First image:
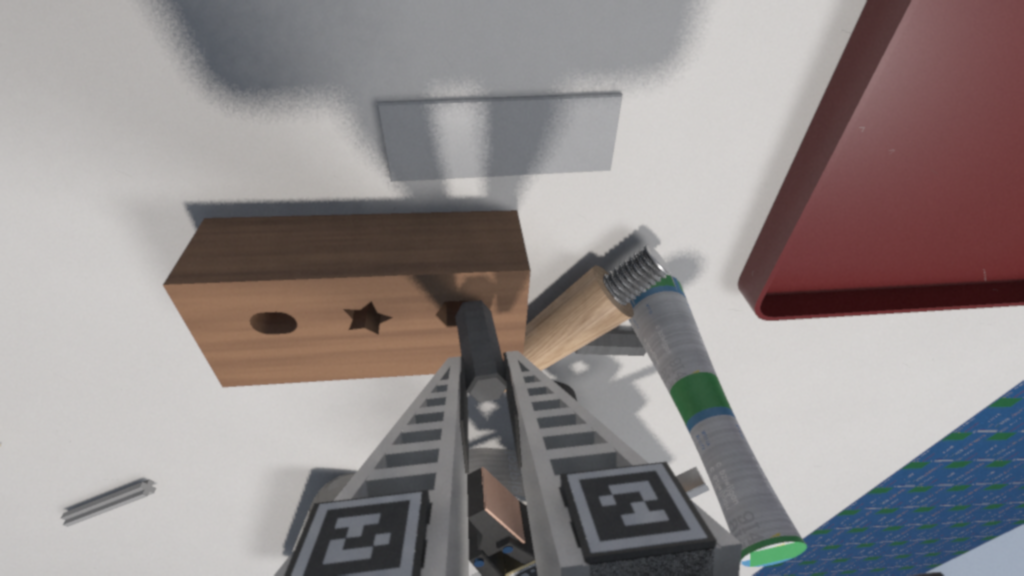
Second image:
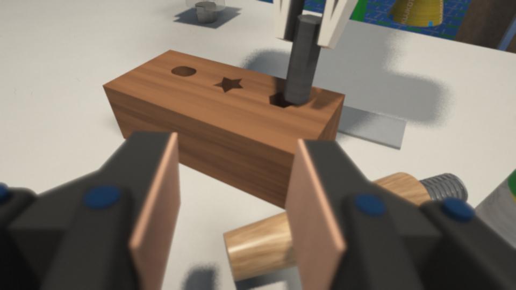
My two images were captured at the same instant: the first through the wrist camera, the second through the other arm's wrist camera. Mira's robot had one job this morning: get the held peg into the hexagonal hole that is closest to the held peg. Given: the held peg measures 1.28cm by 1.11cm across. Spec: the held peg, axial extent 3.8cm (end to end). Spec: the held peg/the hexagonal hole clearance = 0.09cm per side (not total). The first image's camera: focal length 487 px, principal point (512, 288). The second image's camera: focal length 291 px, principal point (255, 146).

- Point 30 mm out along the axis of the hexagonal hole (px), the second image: (286, 38)
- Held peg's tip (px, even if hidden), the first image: (473, 312)
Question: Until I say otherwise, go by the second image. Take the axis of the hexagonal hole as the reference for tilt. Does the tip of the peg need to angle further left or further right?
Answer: Further right
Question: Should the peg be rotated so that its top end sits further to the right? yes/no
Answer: no
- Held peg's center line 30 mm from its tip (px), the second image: (308, 36)
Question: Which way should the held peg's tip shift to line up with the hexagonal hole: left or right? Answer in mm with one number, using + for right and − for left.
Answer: -6.1
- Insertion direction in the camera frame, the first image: [-0.11, -0.67, 0.73]
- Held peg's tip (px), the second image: (295, 99)
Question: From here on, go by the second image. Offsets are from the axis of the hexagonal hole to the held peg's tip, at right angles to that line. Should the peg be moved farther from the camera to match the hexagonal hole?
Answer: Yes
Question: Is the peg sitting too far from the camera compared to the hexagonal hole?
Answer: No
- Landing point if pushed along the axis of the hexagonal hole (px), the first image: (472, 310)
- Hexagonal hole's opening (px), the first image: (456, 314)
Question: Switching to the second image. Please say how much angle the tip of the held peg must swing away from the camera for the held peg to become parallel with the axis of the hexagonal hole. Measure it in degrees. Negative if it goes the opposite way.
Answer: 5
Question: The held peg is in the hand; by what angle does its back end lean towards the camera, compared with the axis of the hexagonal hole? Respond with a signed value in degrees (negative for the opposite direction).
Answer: -5
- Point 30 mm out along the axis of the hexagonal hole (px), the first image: (459, 382)
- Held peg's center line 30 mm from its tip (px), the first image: (484, 372)
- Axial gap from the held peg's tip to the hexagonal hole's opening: 0.9 mm
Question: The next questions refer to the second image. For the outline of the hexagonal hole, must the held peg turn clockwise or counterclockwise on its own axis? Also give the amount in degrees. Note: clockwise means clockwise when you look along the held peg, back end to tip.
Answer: Clockwise, 4°
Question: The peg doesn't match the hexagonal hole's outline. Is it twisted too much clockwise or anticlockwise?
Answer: anticlockwise
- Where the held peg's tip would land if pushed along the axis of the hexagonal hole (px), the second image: (295, 100)
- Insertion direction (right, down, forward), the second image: [0.01, 0.75, 0.66]
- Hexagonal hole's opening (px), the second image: (282, 99)
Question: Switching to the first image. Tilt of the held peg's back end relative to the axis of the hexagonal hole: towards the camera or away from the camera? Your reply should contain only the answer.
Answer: Towards
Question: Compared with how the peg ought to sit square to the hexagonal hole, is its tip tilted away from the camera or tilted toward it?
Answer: Away from the camera
